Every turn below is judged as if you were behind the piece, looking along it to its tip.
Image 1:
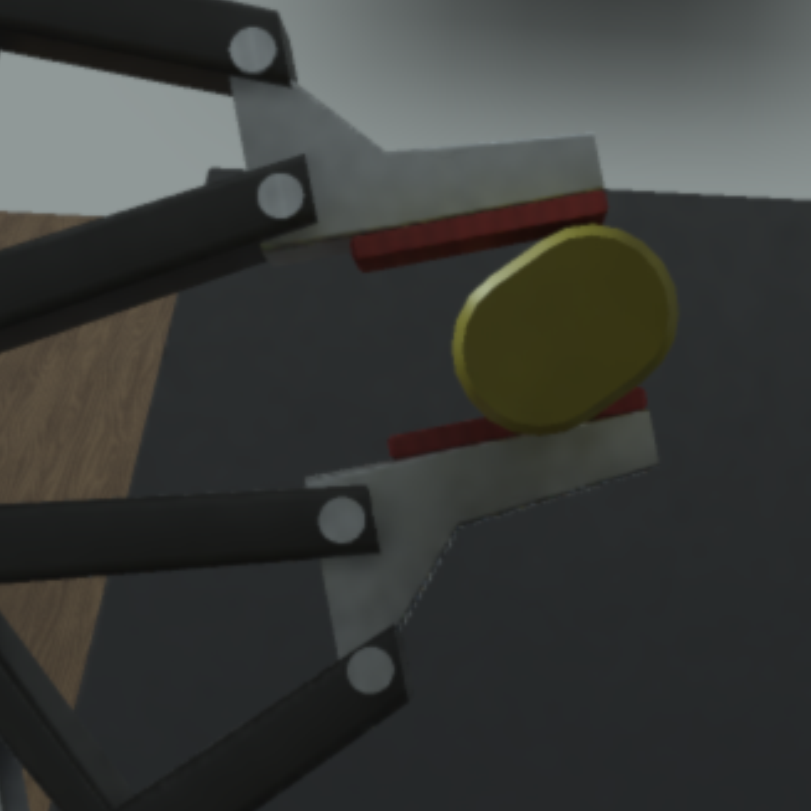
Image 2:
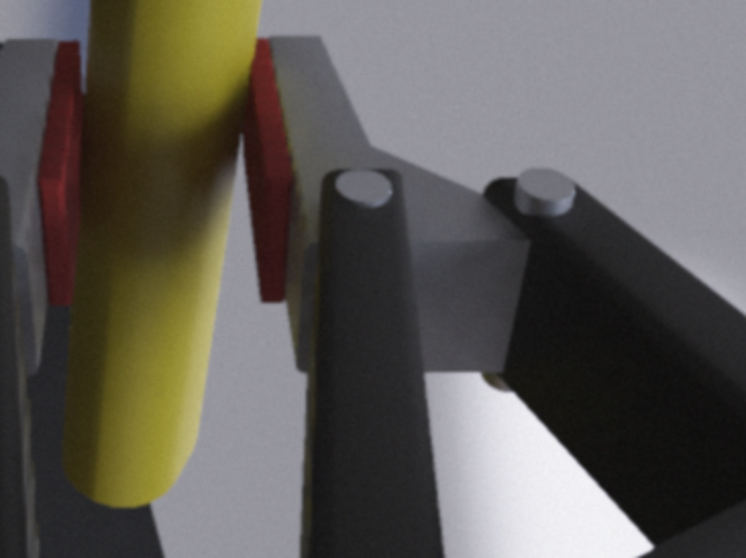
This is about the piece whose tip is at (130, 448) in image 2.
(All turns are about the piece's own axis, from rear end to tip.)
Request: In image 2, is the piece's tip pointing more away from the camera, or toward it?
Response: Away
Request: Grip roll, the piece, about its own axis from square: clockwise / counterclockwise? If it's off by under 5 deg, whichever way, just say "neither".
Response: Clockwise
